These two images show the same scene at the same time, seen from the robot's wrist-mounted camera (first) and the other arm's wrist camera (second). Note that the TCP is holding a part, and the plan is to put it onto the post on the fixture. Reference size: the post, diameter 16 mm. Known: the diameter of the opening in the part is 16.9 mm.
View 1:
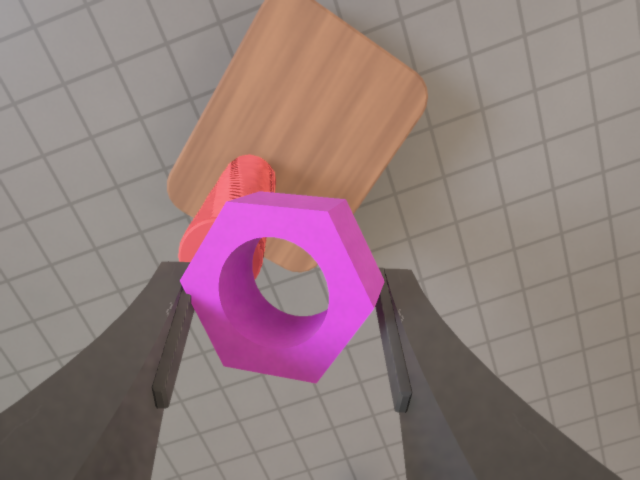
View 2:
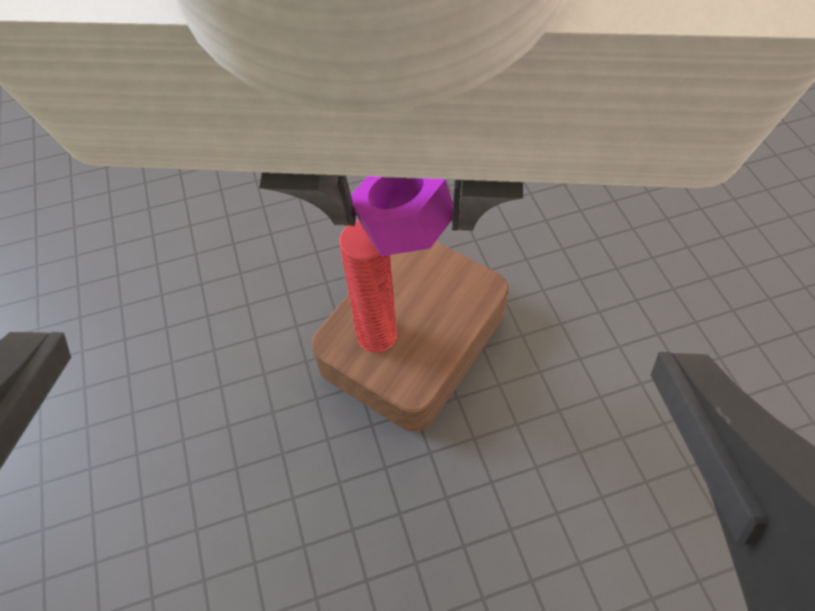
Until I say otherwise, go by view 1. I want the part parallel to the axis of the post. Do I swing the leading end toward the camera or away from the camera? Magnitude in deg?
toward, 5°

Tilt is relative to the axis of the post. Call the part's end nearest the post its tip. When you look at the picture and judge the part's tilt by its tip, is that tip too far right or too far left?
The tip is too far right.

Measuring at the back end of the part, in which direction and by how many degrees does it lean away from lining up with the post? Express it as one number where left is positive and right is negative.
+18°

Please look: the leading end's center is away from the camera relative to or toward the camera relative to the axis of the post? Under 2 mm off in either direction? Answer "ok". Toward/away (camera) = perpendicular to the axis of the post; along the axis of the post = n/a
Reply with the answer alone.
toward

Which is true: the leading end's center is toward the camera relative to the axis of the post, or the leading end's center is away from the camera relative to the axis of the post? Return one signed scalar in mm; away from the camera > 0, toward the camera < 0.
-4

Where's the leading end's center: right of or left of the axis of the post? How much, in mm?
right, 14 mm
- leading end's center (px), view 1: [298, 269]
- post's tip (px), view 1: [220, 258]
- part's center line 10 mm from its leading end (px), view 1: [280, 286]
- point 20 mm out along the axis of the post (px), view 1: [200, 312]
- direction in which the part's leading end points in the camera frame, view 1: [0.25, -0.19, 0.95]
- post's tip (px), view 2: [364, 238]
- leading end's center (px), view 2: [409, 222]
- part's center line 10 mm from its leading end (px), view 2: [399, 198]
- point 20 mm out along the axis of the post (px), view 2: [358, 195]
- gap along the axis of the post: 7 mm
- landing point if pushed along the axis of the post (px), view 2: [410, 236]
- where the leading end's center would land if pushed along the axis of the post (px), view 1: [298, 254]
